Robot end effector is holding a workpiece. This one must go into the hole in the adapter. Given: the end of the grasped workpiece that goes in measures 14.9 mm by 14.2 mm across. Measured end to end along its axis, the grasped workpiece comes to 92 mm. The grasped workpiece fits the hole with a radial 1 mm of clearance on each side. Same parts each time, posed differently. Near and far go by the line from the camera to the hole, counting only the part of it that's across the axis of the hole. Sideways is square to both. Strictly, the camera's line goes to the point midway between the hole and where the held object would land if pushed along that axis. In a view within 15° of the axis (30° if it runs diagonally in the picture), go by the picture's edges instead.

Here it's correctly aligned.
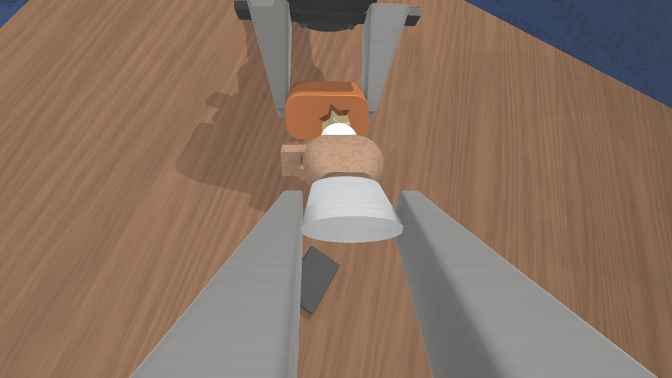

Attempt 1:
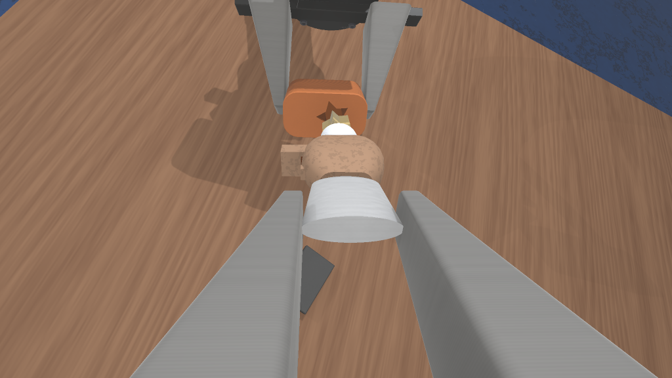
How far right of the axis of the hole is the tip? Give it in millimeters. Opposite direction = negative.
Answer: 1
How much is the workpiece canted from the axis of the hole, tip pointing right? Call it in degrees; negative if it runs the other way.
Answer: -1
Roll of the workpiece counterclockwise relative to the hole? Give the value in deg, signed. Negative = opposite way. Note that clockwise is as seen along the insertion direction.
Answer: 1

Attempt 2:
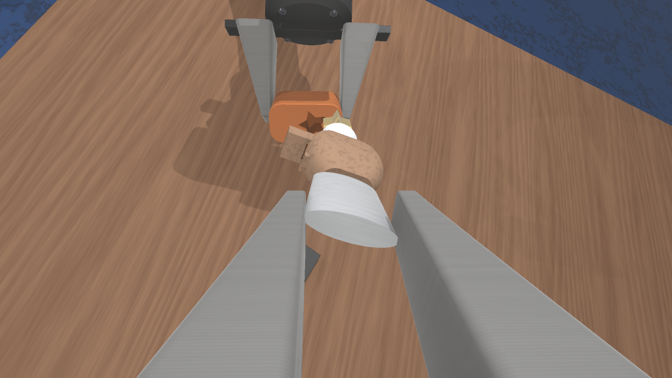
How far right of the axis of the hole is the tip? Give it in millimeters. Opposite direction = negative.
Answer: 14
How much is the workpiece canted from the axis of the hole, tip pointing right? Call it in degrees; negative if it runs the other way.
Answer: 0
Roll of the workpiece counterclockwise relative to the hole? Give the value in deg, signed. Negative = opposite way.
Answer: -21

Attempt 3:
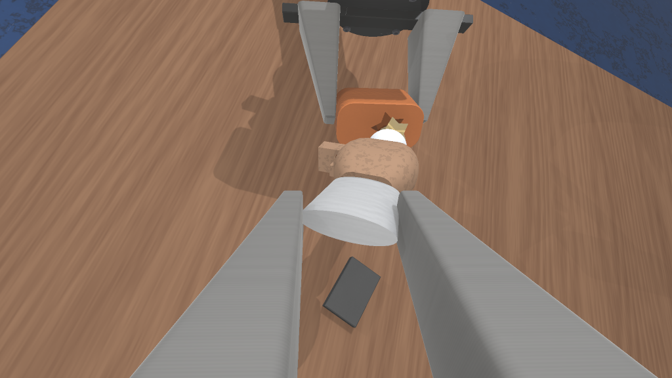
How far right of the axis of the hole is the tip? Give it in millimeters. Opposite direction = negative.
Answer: 3
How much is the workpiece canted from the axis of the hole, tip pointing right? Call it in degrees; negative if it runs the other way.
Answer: 18
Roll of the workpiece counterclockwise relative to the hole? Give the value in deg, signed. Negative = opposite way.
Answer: 3

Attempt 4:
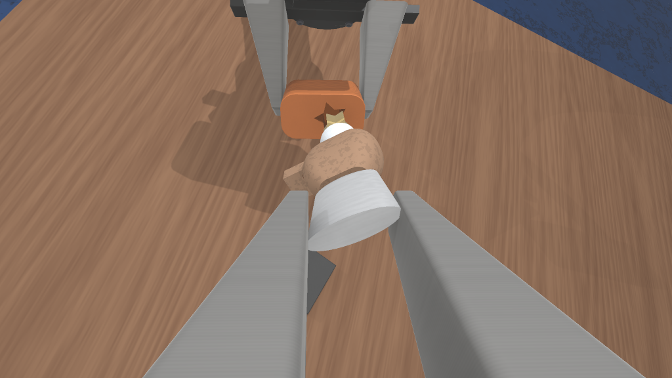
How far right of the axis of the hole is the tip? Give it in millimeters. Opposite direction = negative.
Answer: 2
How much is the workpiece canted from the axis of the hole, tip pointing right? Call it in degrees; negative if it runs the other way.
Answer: -1
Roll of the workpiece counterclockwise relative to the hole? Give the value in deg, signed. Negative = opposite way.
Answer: 29

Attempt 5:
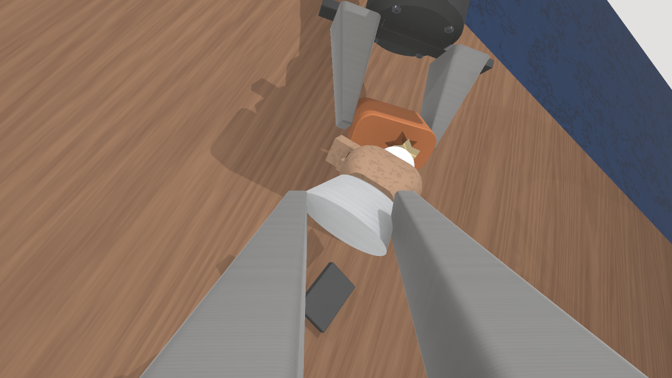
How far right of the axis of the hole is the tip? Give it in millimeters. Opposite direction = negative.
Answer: 2
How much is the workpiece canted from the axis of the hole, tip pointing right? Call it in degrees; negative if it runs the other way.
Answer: 18
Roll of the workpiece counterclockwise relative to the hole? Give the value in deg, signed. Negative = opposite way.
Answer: -5

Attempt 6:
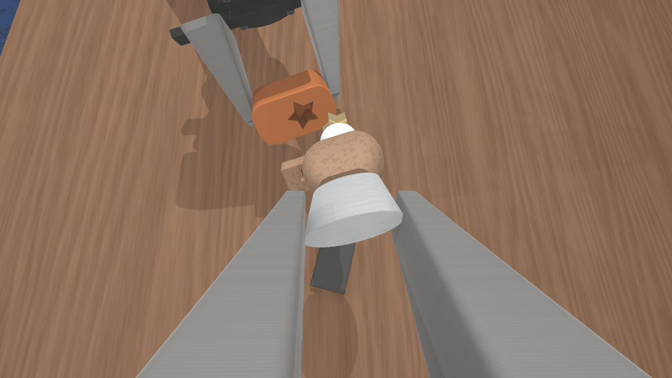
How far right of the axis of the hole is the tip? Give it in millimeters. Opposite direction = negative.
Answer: 16
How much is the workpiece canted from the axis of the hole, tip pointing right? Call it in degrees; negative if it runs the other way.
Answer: 7
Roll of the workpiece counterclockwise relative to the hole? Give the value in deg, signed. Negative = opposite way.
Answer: 2

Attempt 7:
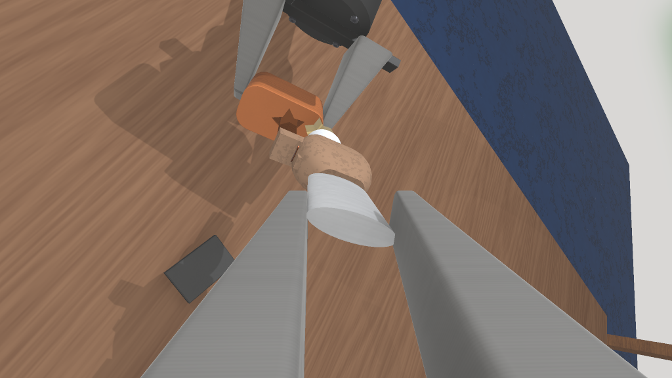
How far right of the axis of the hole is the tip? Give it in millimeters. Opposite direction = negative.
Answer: 17
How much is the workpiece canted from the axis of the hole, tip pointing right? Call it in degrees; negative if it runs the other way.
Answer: -7
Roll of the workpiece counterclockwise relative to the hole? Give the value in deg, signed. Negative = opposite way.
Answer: -1
